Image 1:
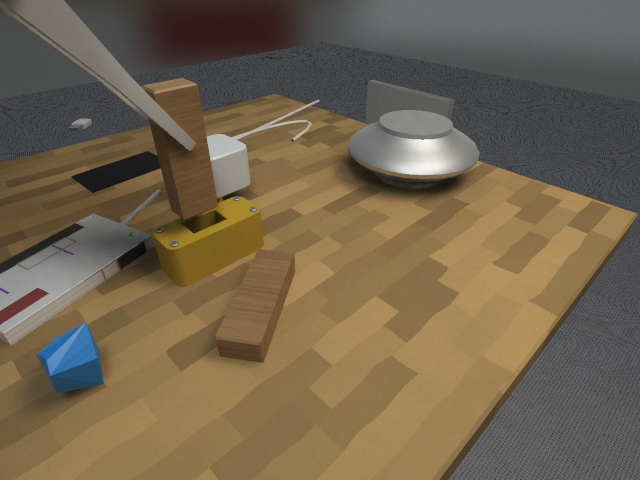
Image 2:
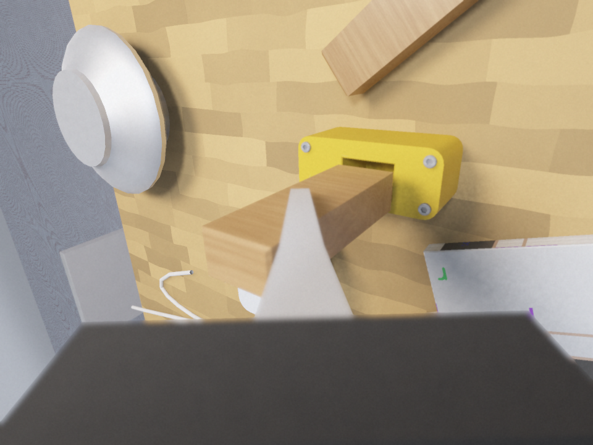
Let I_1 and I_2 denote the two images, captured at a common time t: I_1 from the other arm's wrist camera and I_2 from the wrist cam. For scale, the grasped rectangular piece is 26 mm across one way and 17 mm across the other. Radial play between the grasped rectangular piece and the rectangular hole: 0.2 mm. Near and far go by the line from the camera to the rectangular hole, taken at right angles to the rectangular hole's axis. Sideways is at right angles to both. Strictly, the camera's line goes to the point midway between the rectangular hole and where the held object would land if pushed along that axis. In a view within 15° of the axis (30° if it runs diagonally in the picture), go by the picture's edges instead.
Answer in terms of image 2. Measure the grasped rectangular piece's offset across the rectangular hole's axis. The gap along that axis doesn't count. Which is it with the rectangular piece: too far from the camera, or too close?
Too close to the camera, 4.6 mm.
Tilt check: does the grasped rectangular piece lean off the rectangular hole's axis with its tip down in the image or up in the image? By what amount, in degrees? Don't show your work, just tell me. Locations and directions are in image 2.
0°
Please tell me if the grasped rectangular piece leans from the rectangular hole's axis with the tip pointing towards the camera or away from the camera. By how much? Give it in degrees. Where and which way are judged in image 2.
0°
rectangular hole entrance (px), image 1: (204, 220)
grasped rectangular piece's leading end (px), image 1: (195, 209)
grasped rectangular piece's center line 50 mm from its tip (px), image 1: (180, 139)
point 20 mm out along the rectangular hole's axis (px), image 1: (199, 196)
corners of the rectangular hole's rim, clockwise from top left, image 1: (181, 223), (214, 209), (227, 218), (193, 233)
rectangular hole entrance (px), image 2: (366, 179)
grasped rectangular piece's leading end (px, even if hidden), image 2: (365, 186)
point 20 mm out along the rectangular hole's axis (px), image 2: (345, 190)
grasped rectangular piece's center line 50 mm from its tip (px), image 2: (300, 225)
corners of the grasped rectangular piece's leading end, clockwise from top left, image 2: (341, 166), (391, 173), (389, 206), (341, 197)
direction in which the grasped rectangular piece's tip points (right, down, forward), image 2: [0.58, -0.34, 0.74]
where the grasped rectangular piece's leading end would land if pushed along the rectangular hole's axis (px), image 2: (376, 179)
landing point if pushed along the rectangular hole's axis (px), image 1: (198, 223)
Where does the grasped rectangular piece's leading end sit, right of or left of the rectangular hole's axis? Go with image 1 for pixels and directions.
left
